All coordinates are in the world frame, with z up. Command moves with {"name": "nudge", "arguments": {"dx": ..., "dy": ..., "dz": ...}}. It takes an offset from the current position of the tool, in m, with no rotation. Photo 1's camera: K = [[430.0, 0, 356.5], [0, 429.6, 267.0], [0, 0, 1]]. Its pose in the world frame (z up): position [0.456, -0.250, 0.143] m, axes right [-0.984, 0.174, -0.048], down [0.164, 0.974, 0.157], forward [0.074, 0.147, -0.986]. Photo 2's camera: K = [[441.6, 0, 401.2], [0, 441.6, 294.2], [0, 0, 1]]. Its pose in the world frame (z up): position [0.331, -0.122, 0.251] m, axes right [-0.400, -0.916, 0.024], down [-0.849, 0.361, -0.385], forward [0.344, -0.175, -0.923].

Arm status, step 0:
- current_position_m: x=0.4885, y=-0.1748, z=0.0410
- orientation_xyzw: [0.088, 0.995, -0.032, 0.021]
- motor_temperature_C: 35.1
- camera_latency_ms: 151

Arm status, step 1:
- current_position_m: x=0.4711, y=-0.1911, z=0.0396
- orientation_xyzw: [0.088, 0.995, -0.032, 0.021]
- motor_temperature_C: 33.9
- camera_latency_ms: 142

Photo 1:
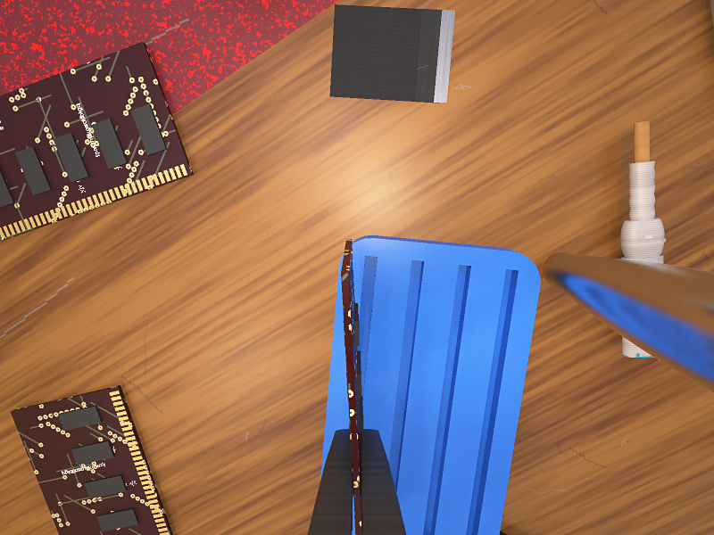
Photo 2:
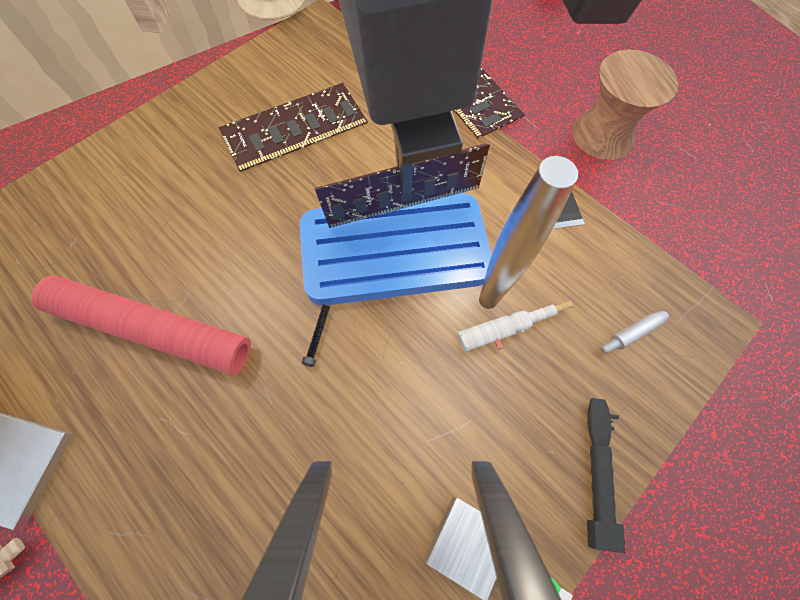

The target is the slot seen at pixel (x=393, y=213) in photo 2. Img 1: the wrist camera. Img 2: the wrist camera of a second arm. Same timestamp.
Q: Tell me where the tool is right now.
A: x=0.4711, y=-0.1911, z=0.0396
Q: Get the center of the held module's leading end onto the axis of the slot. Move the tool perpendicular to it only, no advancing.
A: {"name": "nudge", "arguments": {"dx": 0.0016, "dy": 0.0070, "dz": 0.0000}}
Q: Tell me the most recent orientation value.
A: [0.088, 0.995, -0.032, 0.021]
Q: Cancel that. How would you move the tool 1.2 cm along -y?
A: {"name": "nudge", "arguments": {"dx": 0.0000, "dy": -0.0120, "dz": 0.0000}}
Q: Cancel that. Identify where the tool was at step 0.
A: x=0.4885, y=-0.1748, z=0.0410
